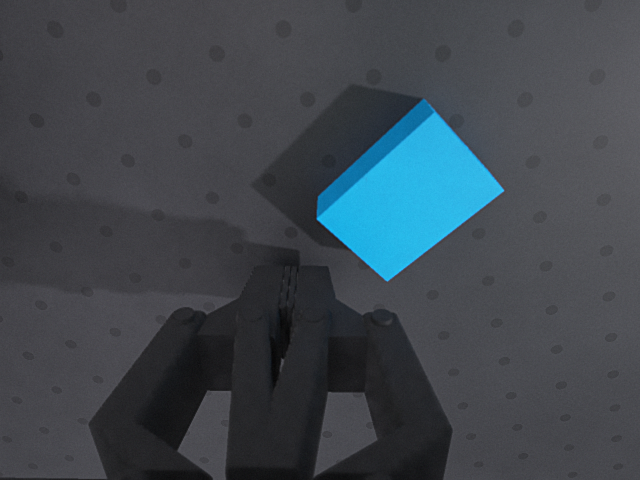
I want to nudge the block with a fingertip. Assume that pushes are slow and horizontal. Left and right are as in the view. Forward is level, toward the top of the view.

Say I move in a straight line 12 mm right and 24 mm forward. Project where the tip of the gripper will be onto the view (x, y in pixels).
(339, 212)

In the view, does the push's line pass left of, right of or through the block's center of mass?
Left of it

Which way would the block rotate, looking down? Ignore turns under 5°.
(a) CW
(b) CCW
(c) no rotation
a
